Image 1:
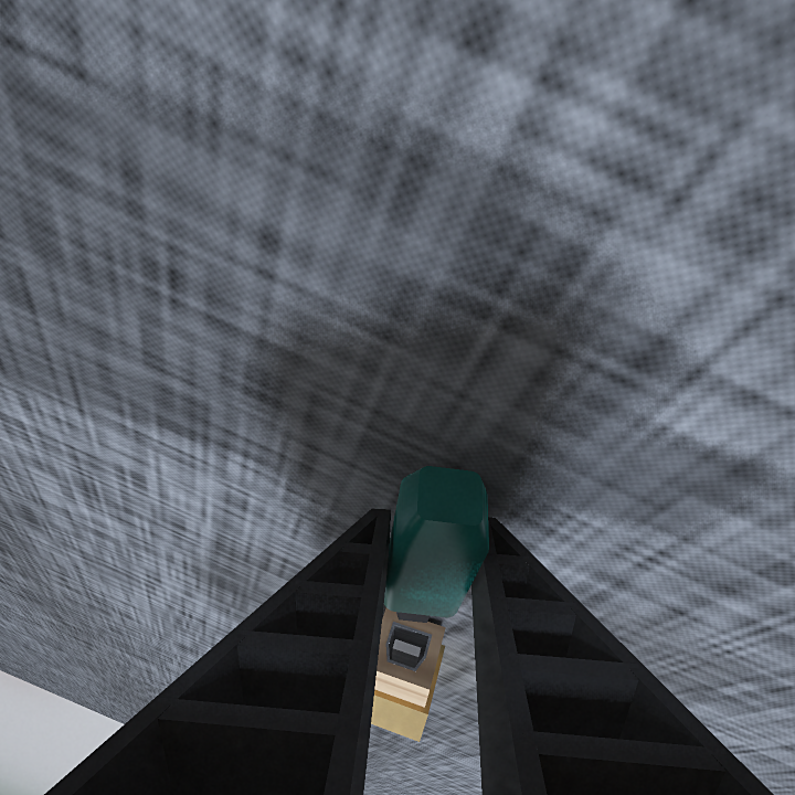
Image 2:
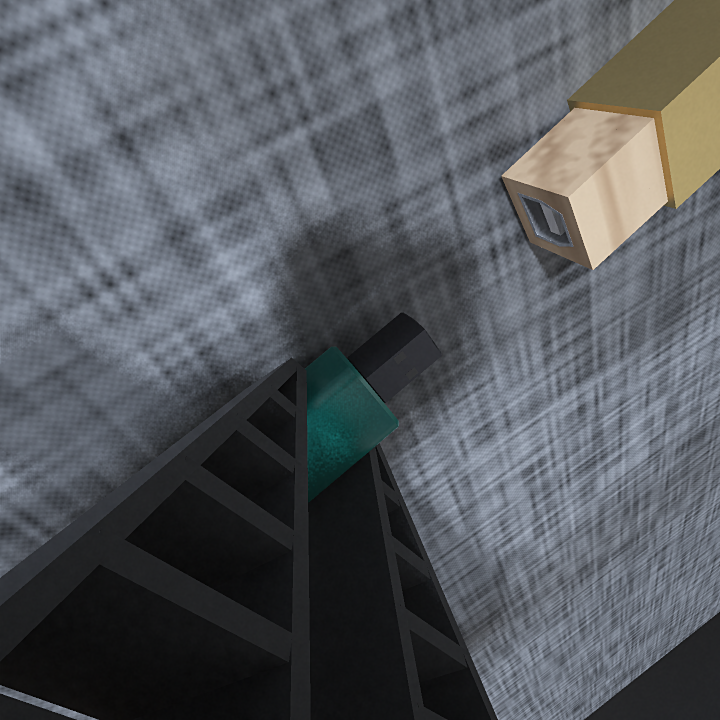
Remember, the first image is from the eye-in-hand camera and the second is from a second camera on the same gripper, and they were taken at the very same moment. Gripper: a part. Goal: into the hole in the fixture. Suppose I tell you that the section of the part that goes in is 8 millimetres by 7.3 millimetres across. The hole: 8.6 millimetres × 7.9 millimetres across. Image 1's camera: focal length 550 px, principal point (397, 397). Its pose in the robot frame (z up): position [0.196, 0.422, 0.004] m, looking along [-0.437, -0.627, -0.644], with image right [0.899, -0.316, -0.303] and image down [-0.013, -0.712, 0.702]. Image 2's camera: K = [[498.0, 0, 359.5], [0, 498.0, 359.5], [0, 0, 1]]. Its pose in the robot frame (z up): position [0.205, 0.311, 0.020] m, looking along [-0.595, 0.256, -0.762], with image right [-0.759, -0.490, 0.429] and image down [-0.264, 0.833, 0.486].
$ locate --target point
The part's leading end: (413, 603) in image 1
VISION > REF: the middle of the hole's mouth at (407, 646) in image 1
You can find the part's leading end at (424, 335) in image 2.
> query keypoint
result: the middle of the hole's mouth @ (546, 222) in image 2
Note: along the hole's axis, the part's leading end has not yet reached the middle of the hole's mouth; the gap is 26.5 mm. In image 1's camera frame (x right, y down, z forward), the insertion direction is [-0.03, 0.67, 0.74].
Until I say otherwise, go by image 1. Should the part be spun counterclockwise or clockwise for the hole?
Clockwise

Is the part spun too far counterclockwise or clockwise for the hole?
Counterclockwise

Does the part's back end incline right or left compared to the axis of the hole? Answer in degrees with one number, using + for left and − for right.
-4
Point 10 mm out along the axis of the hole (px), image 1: (409, 632)
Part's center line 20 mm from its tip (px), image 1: (427, 561)
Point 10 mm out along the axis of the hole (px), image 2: (500, 265)
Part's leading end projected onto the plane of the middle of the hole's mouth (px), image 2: (546, 222)
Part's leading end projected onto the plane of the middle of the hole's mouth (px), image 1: (407, 646)
